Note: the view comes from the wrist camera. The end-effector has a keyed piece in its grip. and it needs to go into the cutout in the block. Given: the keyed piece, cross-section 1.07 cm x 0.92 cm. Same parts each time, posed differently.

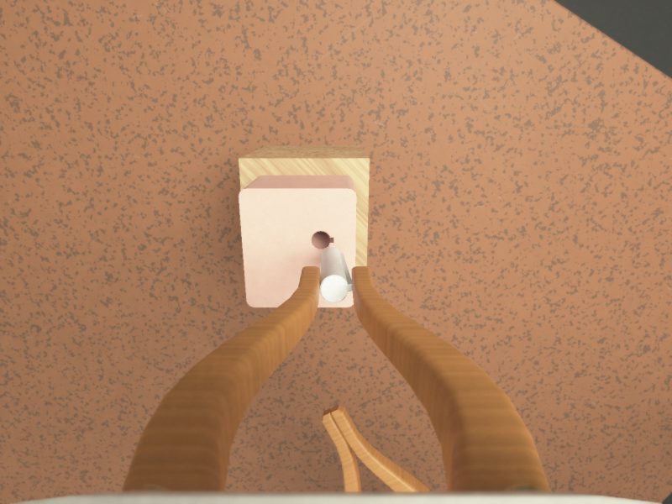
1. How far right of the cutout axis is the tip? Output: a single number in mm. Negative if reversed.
5.5

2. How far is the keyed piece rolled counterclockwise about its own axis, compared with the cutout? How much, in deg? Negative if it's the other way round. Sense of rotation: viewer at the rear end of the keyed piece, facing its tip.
5

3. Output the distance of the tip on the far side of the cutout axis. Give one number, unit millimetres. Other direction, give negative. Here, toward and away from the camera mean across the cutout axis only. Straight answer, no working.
6.3

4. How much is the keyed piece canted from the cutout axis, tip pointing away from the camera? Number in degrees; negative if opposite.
10

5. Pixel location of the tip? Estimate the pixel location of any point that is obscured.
(330, 255)

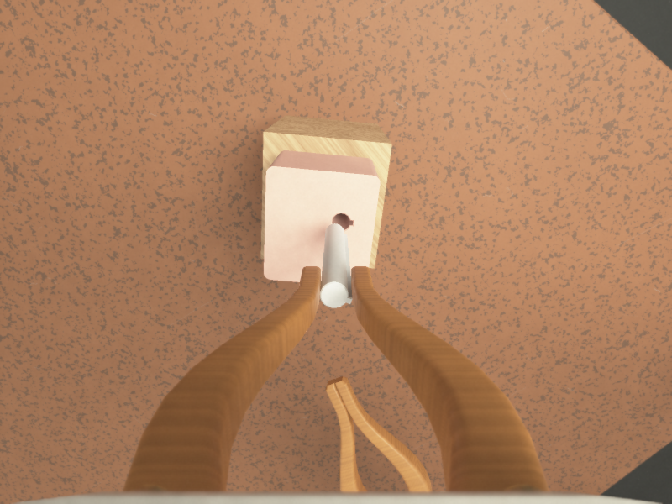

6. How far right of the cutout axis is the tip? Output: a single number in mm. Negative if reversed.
-3.1

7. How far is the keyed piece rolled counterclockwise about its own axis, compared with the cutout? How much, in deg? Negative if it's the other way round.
-15

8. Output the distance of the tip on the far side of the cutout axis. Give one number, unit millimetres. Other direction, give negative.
0.9

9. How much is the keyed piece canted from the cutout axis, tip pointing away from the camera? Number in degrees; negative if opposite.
4

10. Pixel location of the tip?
(334, 232)

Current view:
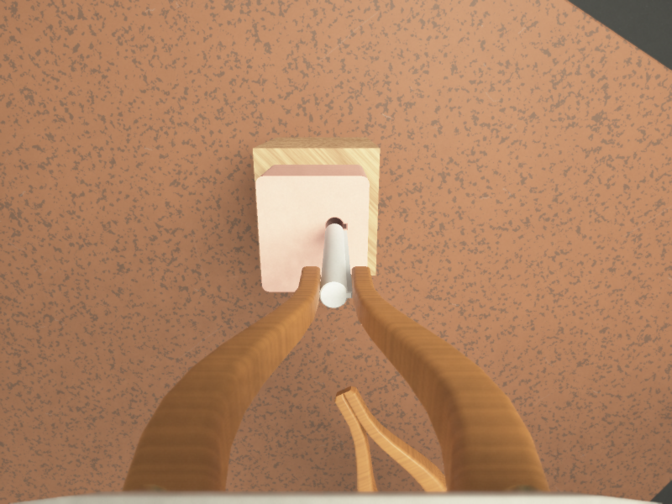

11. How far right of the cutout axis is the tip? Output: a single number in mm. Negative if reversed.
0.0

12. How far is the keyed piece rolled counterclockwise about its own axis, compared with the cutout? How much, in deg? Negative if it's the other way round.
0

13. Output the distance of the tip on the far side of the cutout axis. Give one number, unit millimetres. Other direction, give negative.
0.0

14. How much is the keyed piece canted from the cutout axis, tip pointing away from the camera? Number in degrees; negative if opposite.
0

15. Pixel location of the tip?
(334, 232)
